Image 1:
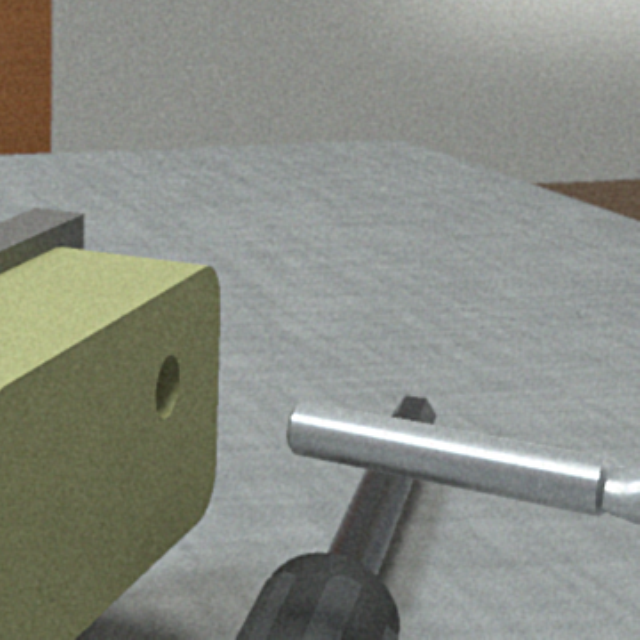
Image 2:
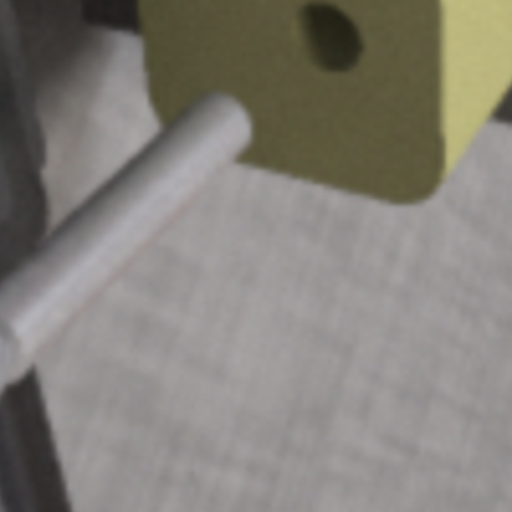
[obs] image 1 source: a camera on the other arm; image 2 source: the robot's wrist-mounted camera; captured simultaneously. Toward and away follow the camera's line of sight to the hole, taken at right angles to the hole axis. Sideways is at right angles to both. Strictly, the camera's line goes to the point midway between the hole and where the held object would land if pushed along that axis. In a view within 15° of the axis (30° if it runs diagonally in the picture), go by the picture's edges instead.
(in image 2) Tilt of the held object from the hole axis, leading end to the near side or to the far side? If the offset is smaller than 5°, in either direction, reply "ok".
ok
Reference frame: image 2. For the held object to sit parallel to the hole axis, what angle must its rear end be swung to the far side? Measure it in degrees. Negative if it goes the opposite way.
3
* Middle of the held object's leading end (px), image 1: [294, 427]
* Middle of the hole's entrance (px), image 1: [167, 386]
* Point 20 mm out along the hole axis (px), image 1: [346, 417]
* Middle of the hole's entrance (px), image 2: [326, 37]
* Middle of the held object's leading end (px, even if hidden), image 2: [224, 120]
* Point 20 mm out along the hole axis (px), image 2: [211, 164]
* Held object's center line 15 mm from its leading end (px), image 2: [121, 218]
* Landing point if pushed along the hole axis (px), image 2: [306, 32]
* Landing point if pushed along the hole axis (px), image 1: [167, 404]
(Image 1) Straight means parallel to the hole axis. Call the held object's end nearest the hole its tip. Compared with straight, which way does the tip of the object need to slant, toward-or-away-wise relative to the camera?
Toward the camera
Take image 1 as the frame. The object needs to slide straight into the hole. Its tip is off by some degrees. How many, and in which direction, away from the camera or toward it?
4 degrees, away from the camera.
